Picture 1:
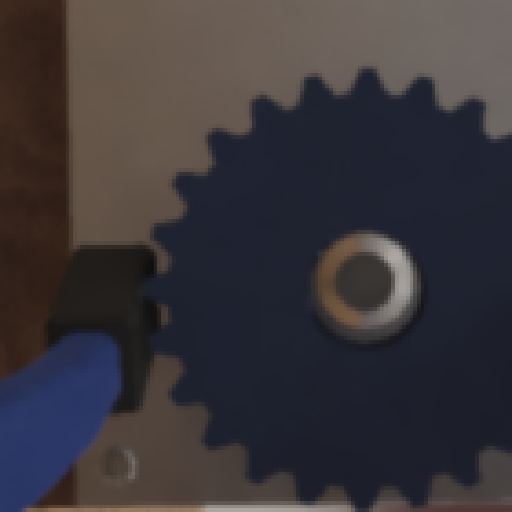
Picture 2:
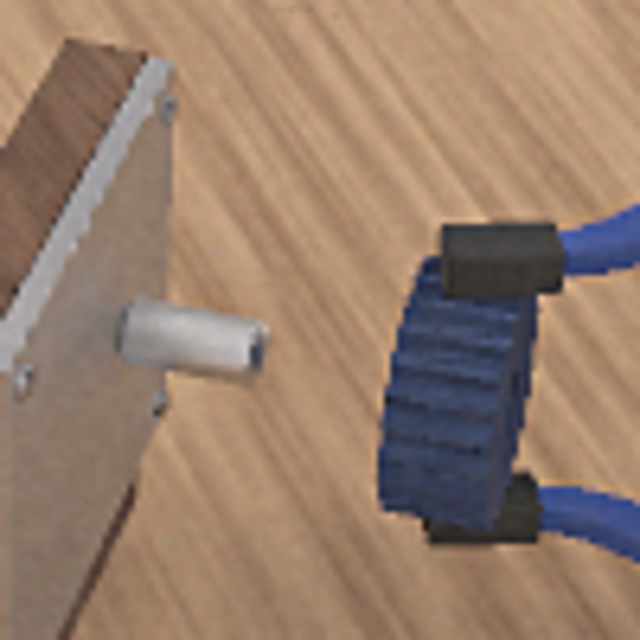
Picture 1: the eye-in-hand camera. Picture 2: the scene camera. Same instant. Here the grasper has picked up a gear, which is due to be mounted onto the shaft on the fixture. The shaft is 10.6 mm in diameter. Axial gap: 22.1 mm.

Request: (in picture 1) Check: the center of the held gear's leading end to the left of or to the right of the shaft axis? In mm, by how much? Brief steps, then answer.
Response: Leading end at (365, 286), shaft at (365, 281)
Gap along the axis ≈ 22.1 mm
Pushed straight on, it lands at (365, 281)
Its miss has a component of 0.0 px to the right
Scale that way ≈ 8.94 px/mm
Offset = 0.0 / 8.94 = 0.0 mm
=> 0.0 mm
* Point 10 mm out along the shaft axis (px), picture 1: (365, 284)
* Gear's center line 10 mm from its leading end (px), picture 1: (365, 289)
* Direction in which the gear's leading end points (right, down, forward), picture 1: [0.03, -0.01, 1.00]
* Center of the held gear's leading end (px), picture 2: (406, 382)
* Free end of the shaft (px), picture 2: (268, 356)
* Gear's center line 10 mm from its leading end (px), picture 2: (470, 394)
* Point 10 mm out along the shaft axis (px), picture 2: (330, 368)
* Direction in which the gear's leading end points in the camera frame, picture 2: [-0.96, -0.16, 0.24]
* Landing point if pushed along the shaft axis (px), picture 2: (268, 356)
